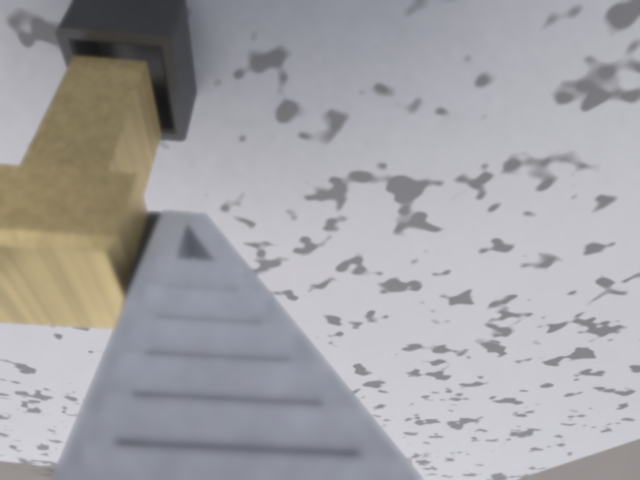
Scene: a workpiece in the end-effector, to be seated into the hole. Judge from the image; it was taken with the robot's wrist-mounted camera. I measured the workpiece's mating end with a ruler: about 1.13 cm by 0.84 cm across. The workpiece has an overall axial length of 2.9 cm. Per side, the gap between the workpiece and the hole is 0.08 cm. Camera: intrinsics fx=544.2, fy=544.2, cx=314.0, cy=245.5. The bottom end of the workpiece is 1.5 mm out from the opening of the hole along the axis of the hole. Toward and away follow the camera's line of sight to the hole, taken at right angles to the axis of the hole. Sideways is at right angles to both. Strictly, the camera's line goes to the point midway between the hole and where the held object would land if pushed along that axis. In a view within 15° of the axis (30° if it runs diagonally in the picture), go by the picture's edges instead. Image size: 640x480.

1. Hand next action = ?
It's lined up and straight, so push it straight in.

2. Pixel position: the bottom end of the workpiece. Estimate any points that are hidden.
[121, 96]

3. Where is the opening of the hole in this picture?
[126, 90]

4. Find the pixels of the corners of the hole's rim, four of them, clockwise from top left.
[72, 41], [158, 48], [173, 131], [99, 126]

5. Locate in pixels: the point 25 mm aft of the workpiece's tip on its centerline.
[59, 259]

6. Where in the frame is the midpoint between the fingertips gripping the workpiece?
[73, 217]

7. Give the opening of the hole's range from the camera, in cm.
7.6 cm

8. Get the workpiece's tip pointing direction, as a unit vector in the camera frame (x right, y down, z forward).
[0.02, -0.80, 0.60]

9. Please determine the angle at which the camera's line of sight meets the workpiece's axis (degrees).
42.2°

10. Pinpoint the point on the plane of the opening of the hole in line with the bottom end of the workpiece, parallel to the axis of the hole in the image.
[123, 88]

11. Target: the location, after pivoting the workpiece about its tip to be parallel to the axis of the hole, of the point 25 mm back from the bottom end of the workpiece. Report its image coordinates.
[60, 260]
